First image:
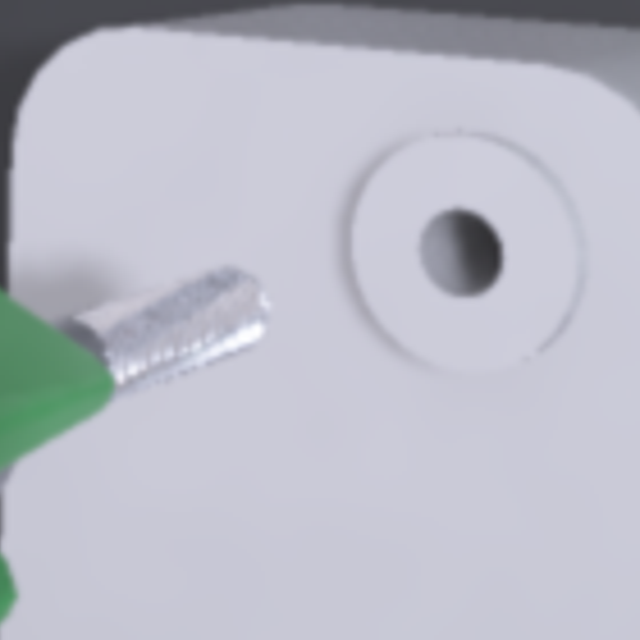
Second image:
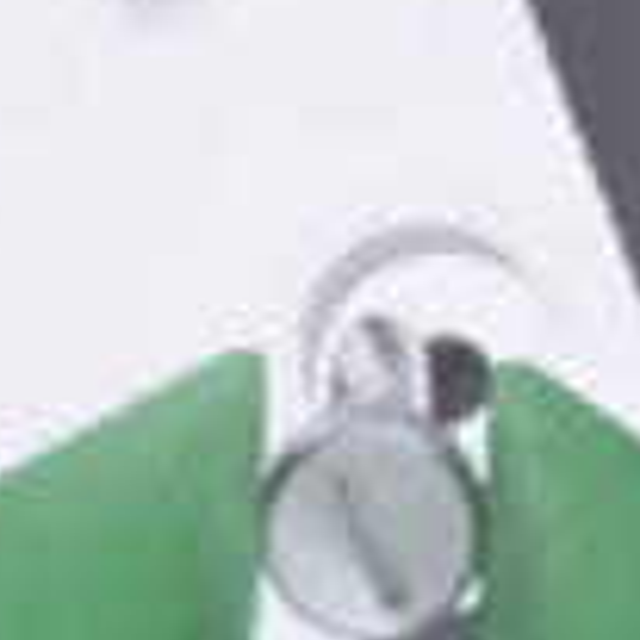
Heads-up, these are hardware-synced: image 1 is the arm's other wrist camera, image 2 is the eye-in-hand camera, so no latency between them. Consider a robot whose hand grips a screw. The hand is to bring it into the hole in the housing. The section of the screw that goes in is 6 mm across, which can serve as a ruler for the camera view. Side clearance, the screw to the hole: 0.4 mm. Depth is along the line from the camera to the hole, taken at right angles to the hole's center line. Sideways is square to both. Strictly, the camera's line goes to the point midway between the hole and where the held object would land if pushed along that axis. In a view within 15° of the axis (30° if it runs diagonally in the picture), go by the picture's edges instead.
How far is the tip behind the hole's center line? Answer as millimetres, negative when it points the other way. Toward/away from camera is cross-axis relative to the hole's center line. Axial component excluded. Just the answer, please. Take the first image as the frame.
7.5

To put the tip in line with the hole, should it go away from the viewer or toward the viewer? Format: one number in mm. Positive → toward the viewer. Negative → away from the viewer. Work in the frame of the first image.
7.5

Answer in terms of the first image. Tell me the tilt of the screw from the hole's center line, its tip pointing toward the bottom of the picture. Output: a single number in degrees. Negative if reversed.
0
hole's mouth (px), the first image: (461, 253)
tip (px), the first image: (231, 308)
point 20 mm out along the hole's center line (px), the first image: (352, 294)
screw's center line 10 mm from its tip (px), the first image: (163, 332)
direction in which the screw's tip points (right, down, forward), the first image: [0.55, 0.01, 0.83]
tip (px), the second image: (379, 358)
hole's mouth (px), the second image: (444, 380)
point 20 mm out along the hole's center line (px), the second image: (447, 448)
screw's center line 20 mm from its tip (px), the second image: (376, 431)
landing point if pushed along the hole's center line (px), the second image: (383, 288)
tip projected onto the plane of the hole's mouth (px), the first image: (366, 260)
